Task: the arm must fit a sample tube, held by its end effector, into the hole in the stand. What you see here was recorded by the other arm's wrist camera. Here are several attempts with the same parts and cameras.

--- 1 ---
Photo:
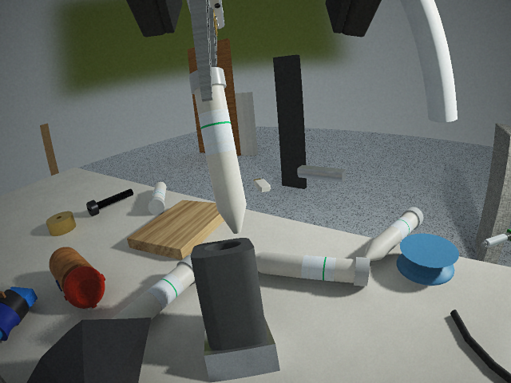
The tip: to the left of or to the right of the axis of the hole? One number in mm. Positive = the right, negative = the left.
10.0
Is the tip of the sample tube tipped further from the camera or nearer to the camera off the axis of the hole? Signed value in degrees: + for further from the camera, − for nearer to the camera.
4

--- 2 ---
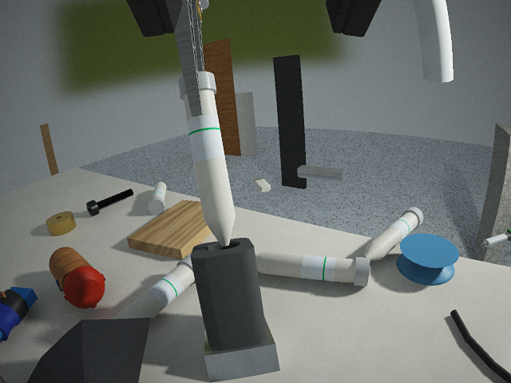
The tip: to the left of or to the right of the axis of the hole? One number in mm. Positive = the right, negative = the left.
1.5

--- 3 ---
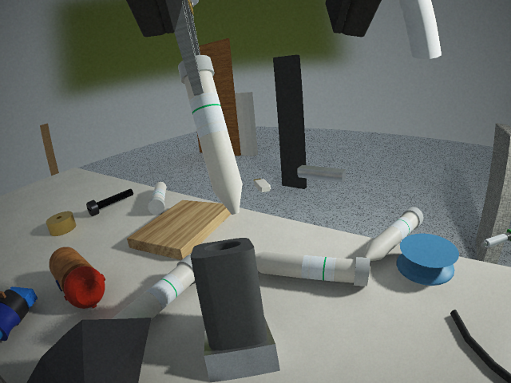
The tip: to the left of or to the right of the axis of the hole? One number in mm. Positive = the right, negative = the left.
10.5
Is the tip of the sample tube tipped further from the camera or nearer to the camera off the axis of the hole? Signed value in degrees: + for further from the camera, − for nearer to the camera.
-1

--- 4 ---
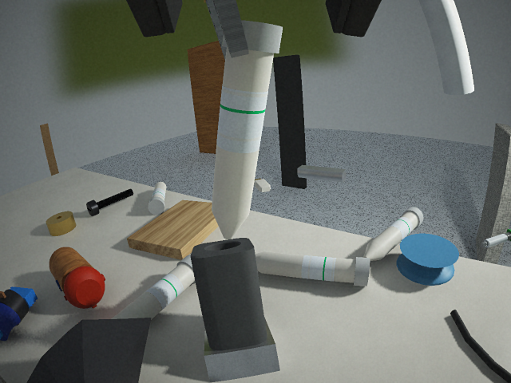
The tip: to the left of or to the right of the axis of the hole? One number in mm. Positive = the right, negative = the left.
3.6
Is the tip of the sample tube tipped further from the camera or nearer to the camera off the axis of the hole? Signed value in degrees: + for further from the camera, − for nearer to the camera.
30

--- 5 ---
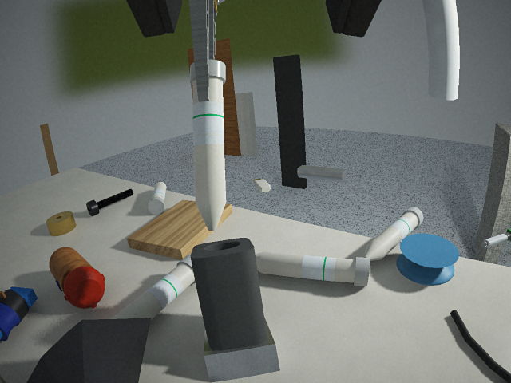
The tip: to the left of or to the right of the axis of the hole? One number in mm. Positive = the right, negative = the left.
-4.7

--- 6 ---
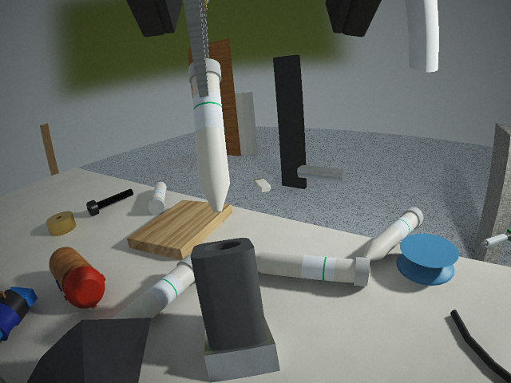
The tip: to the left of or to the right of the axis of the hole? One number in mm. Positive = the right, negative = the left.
0.2
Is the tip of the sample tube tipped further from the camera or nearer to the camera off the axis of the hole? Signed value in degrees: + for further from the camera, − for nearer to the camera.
-13

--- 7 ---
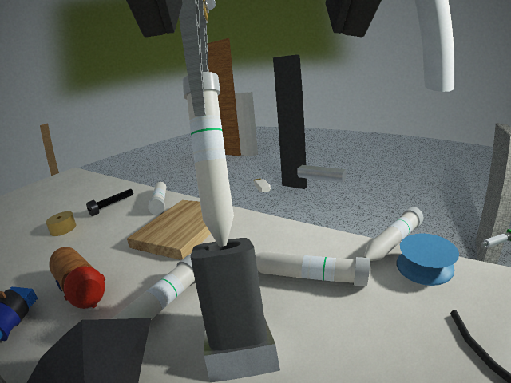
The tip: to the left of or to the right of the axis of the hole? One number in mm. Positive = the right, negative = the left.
0.0
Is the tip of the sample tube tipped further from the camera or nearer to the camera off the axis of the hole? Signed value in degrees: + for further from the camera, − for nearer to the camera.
0

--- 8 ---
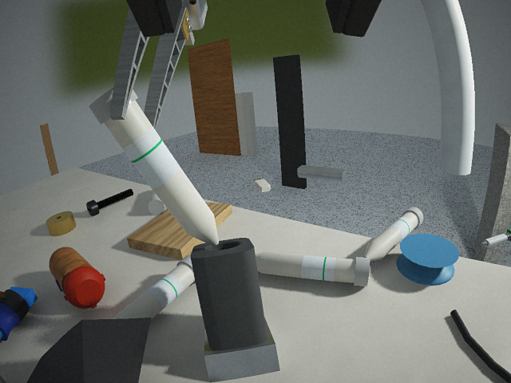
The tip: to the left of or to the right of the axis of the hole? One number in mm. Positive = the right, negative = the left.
-4.0
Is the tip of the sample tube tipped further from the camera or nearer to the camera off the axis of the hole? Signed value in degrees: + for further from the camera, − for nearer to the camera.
25
